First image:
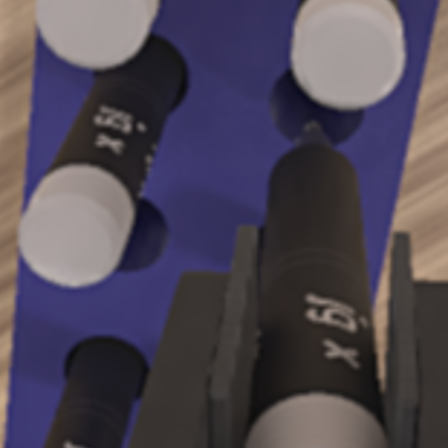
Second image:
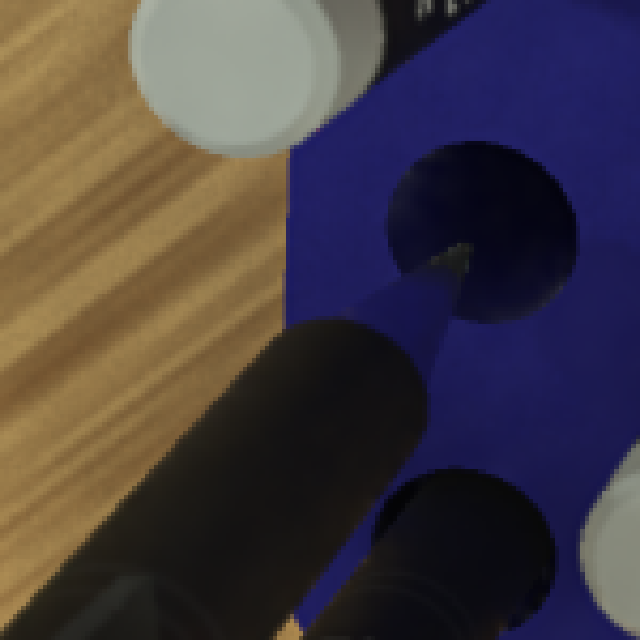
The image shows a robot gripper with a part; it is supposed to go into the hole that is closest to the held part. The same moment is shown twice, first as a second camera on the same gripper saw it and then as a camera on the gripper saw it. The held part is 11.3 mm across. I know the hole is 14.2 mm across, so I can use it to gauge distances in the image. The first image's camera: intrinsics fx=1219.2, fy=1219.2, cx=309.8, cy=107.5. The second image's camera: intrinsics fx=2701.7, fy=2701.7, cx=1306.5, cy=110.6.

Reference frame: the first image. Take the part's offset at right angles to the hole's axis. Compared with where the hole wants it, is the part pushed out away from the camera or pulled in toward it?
Pushed out

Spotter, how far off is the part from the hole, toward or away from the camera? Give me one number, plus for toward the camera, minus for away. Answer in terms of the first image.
-0.6 mm

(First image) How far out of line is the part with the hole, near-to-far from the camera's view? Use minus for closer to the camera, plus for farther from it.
+0.6 mm

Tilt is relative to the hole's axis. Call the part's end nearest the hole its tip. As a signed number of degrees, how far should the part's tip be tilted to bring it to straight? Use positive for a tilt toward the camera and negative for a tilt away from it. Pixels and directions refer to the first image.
+5°

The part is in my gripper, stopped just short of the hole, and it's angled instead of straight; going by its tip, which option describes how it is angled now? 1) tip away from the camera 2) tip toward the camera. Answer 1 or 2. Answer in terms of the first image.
1

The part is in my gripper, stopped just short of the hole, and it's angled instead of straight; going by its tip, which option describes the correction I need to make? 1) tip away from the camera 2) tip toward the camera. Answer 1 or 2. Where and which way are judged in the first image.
2
